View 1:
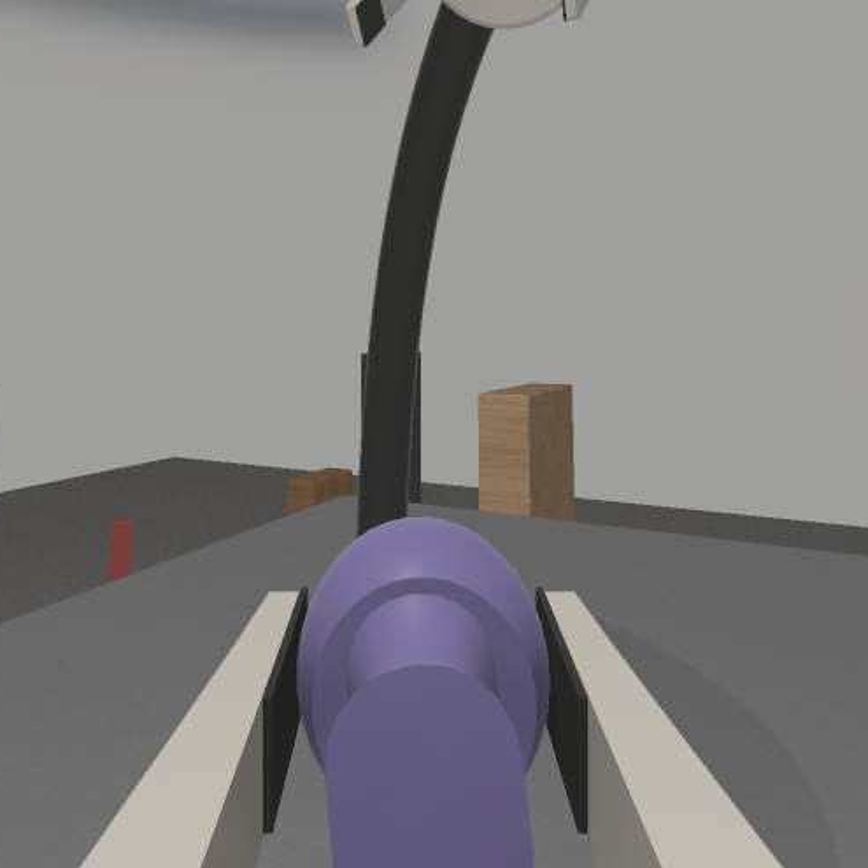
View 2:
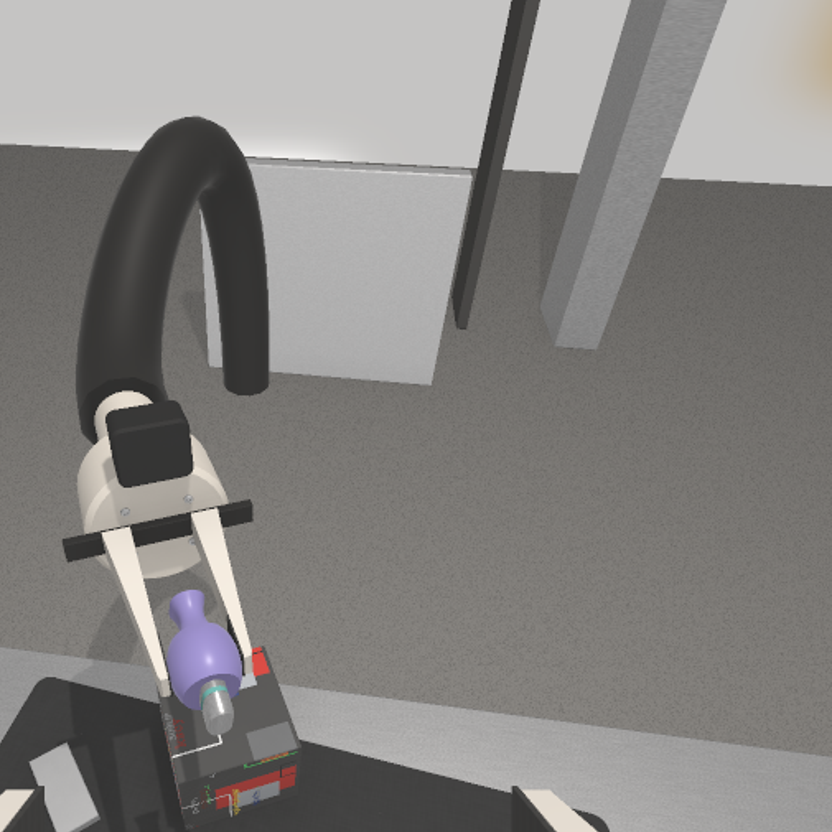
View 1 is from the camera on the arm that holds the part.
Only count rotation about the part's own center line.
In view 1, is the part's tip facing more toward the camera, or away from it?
Away

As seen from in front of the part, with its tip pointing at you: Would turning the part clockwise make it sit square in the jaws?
No

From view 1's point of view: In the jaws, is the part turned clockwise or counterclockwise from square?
Counterclockwise

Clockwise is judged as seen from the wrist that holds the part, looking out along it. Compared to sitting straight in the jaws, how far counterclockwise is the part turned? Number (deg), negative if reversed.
+7

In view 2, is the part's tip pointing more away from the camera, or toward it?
Toward
